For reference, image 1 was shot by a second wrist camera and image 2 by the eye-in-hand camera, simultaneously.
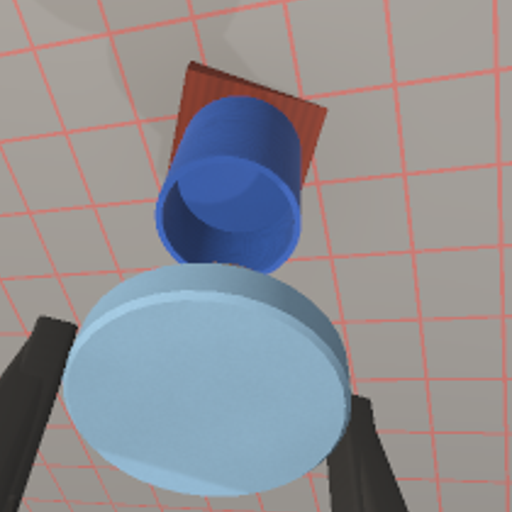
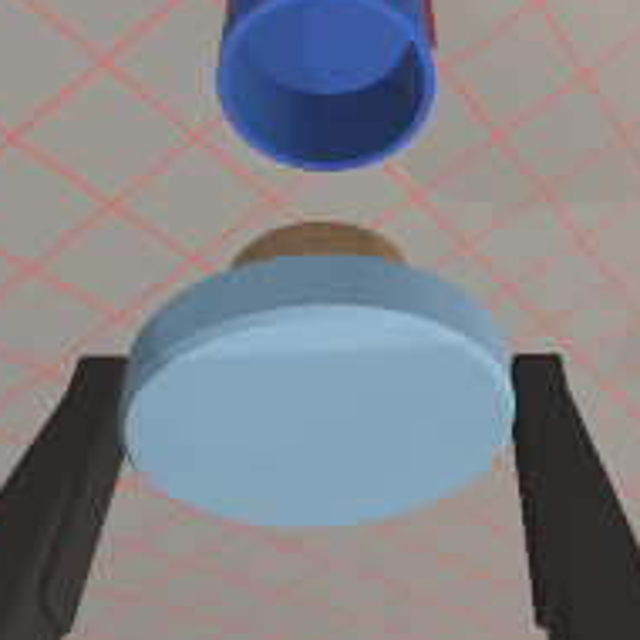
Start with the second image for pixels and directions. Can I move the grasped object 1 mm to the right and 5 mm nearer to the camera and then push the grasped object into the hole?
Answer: Yes. It's already straight, so go ahead.
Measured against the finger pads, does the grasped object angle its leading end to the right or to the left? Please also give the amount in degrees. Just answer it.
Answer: 5° left
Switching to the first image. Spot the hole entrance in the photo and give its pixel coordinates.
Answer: [228, 223]
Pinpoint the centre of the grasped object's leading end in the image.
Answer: [223, 317]
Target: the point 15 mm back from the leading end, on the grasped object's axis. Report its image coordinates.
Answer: [213, 370]
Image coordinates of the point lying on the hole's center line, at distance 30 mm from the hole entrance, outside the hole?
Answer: [214, 294]
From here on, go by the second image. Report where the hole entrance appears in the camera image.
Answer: [327, 87]
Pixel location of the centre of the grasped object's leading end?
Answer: [320, 287]
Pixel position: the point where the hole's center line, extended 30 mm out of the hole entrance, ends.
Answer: [329, 201]
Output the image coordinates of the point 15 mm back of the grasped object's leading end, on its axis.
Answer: [321, 374]
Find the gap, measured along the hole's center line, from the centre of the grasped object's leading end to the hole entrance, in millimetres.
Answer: 42
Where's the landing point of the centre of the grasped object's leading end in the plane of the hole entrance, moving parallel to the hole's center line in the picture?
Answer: [319, 111]
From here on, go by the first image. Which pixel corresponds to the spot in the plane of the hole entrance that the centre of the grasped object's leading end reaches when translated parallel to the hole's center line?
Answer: [241, 210]
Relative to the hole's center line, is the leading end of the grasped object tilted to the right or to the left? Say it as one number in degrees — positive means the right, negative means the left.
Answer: 0
